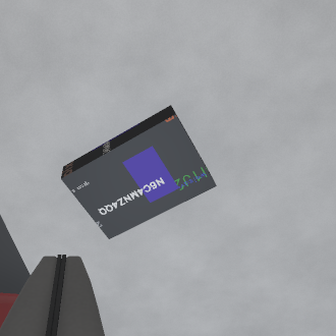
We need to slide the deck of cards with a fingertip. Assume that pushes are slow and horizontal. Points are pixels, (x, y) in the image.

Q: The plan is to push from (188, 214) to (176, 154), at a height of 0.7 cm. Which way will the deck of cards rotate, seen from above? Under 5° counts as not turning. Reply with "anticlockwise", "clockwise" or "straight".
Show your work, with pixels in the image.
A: In the image, it goes mostly up.
The center of mass is at (138, 176).
The push's line passes right of the center of mass.
Pushing up, right of the center of mass, turns it counterclockwise.
Answer: anticlockwise
